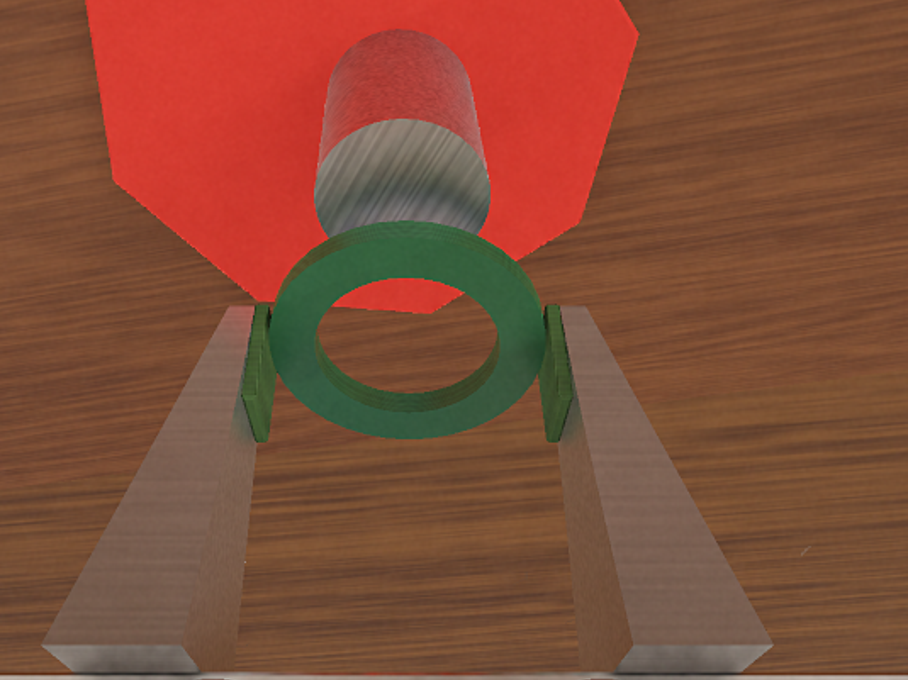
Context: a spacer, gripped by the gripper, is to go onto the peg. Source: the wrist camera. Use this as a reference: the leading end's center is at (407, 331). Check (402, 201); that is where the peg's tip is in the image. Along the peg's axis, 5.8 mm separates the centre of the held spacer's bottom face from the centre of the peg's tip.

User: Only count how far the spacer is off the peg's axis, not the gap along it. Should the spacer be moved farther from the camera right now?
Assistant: No
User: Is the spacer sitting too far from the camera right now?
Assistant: Yes
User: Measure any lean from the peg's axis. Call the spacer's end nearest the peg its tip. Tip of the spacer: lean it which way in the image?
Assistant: Left
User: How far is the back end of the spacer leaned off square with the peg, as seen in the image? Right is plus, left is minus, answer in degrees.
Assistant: -2°
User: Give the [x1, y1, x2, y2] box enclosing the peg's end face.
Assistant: [314, 119, 490, 271]
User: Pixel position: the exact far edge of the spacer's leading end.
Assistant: (410, 420)
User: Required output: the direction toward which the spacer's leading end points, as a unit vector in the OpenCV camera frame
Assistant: [0.01, -0.68, 0.73]
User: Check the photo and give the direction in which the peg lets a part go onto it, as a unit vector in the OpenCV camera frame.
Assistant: [-0.02, -0.67, 0.74]
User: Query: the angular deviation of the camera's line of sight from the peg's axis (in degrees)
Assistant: 32 degrees
